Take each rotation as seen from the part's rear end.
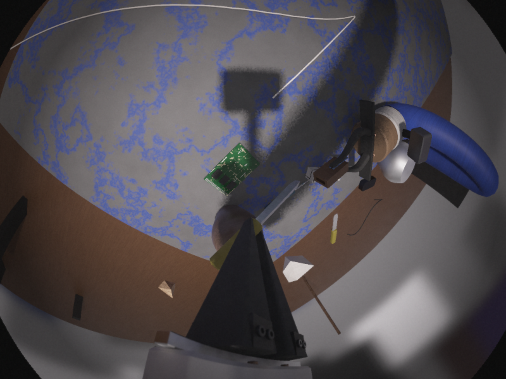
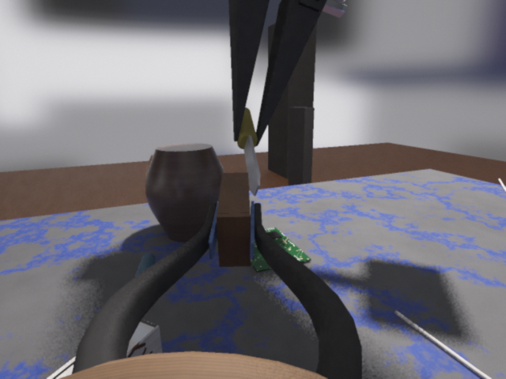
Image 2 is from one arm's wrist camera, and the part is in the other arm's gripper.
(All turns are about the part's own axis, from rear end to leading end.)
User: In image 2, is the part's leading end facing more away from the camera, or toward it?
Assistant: Toward
